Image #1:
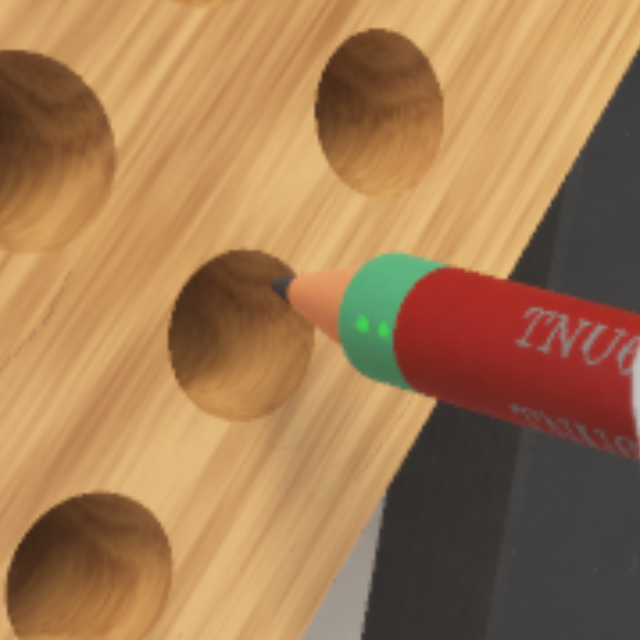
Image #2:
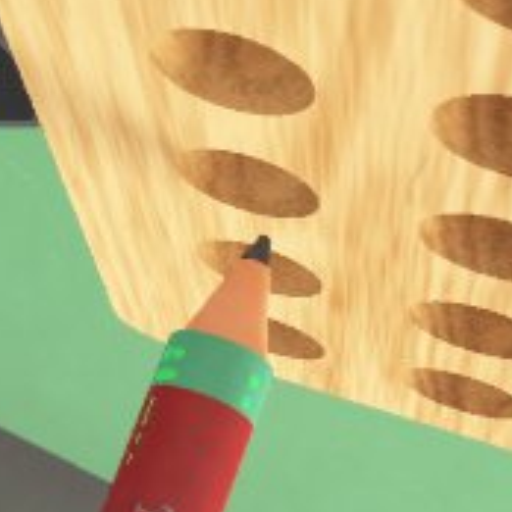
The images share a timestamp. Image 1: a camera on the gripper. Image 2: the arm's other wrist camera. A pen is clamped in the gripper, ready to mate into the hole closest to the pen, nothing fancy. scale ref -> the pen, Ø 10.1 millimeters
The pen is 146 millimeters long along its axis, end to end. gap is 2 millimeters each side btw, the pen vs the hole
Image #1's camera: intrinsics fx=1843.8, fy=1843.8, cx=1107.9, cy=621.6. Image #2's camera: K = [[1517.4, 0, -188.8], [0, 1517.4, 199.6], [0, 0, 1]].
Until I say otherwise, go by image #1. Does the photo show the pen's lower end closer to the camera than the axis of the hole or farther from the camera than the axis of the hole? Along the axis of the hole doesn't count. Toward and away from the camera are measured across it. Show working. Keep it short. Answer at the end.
Image #1: leading end at (275, 285), hole at (244, 336)
Image #2: leading end at (265, 237), hole at (246, 184)
Let g be the gap along the axis, d the offset away from image #1's camera, and s the offset downward in image #1
s ≈ -4.6 mm
In image #1 it looks 1.4 mm out along the axis: 0.65 g + 0.76 d + 0.02 s = 1.4
In image #2 it looks 4.3 mm out along the axis: 0.93 g + 0.21 d - 0.3 s = 4.3
Solving: g = 3.3 mm, d = -0.9 mm
Answer: closer
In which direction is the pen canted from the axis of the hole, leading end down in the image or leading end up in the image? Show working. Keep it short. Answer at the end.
Leading end at (275, 285)
30 mm back along its center line: (561, 365)
If it were straight, that would be at (568, 347)
The difference has a component of 19.2 px down in the image
At about 13.71 px/mm, that's 19.2 / 13.71 = 1.4 mm
Its back end leans asin(1.4 / 30) = 3° that way, so its leading end points up in the image
Answer: up
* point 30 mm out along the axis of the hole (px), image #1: (530, 402)
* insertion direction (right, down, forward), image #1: [-0.89, -0.22, 0.39]
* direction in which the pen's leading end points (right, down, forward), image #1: [-0.88, -0.27, 0.40]
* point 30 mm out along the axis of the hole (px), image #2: (141, 474)
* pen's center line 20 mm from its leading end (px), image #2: (195, 423)
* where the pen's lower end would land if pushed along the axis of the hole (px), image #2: (275, 207)
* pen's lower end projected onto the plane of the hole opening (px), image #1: (246, 278)
